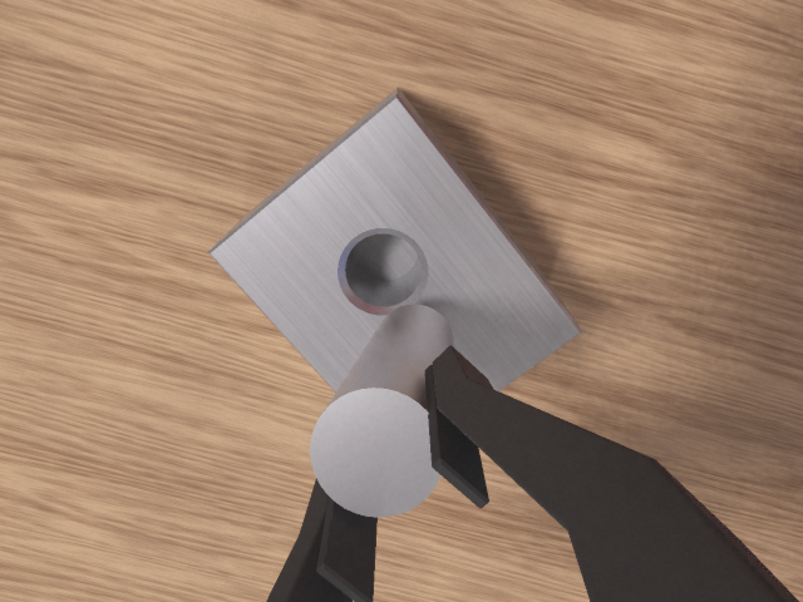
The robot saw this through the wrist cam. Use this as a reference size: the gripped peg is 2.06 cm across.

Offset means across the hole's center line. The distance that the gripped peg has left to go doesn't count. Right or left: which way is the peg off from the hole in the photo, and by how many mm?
Right, 8.8 mm
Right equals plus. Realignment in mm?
-8.8 mm
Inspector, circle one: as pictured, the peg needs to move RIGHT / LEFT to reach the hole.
Left
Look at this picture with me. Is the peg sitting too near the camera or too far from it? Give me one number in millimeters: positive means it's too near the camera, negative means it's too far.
-14.0 mm
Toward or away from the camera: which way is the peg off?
Away from the camera
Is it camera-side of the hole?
No.
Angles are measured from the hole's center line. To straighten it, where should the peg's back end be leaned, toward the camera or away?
It should be leaned away from the camera.
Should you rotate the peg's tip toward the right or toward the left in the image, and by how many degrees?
Toward the left, 5.1°
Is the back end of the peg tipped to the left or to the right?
left
